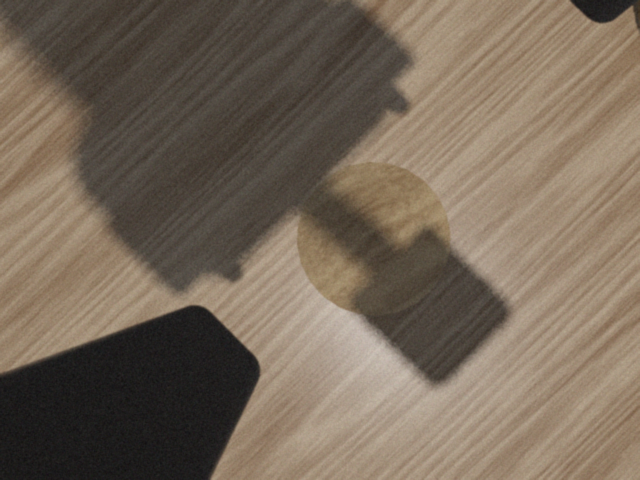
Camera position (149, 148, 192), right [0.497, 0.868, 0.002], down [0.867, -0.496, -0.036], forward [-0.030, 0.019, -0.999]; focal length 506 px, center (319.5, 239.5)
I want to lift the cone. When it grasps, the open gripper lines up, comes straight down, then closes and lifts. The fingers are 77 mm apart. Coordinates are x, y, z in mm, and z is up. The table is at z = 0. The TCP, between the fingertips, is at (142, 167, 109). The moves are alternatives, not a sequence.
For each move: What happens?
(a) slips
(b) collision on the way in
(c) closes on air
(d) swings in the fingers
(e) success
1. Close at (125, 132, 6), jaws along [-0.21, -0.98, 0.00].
b
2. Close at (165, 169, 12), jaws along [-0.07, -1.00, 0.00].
a
